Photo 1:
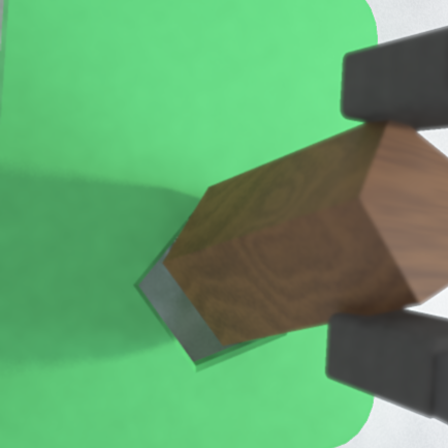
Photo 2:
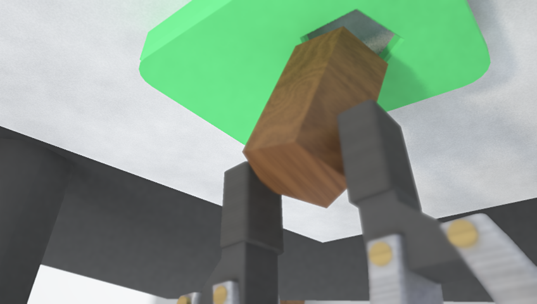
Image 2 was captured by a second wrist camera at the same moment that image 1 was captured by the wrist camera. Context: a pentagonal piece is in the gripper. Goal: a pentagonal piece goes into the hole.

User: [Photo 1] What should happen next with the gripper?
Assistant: Tilt the pentagonal piece's back end 9° toward the bottom of the picture and 15° nearer to the camera, pivoting on its leading end. Move the pentagonal piece 4.0 mm toward the bottom of the picture. Then slide it straight in.
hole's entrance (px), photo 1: (225,286)
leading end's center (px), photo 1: (236,265)
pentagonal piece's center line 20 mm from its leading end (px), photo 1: (310,243)
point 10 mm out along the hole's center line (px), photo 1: (248,285)
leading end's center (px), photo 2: (339,66)
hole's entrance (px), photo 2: (349,50)
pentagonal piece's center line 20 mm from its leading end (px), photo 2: (322,109)
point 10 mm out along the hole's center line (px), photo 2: (350,73)
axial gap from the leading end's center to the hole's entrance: 4.9 mm
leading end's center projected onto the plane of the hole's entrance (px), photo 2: (339,55)
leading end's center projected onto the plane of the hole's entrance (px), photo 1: (225,266)
